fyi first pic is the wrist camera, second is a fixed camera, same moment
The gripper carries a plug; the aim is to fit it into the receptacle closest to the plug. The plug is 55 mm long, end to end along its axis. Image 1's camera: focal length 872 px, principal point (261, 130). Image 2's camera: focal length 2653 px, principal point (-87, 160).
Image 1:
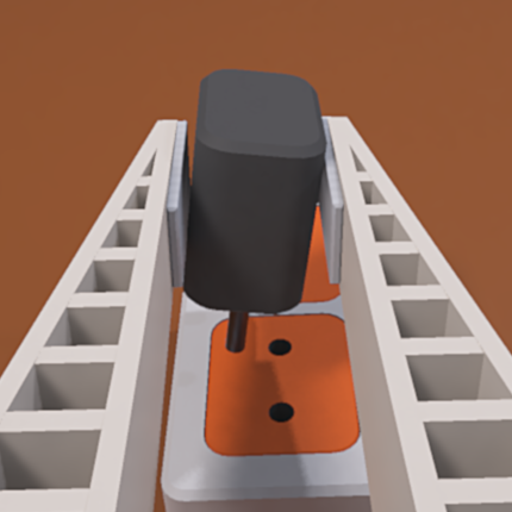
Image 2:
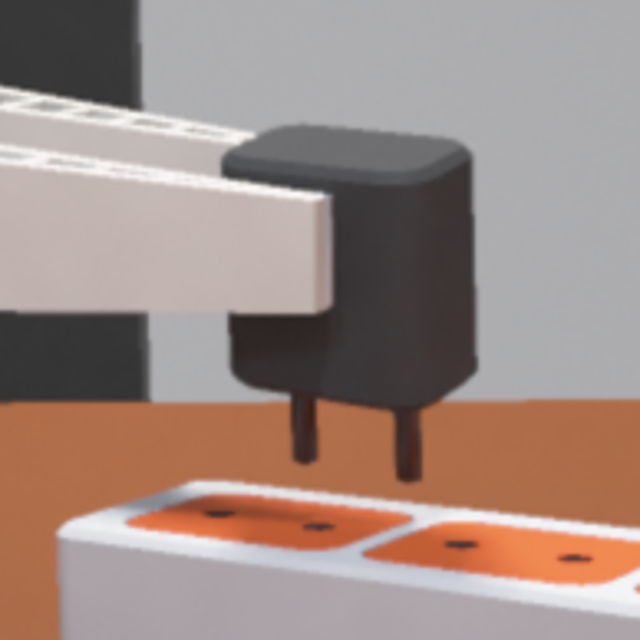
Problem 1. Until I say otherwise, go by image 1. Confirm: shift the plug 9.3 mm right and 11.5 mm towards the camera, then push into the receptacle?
Not yet. Swing the plug's top 9.6° left and 4.0° towards the camera, pivoting on its leading end. Then make that move, and slide it straight in.

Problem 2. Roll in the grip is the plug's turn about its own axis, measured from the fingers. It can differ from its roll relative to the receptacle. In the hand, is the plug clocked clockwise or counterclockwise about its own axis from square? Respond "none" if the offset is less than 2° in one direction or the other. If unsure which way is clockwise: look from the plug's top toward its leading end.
none
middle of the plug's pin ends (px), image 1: (234, 320)
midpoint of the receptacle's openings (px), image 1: (280, 378)
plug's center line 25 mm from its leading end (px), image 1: (246, 228)
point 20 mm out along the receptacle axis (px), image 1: (276, 311)
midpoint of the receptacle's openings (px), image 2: (268, 520)
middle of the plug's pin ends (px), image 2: (356, 470)
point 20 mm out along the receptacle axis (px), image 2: (265, 399)
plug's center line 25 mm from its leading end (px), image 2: (351, 325)
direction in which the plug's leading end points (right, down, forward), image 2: [0.08, 0.97, 0.25]
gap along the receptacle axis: 7.6 mm
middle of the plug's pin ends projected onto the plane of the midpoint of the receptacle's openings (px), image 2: (357, 516)
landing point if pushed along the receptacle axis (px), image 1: (237, 344)

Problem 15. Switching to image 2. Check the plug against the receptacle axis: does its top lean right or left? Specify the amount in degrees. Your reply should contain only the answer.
0.9° left
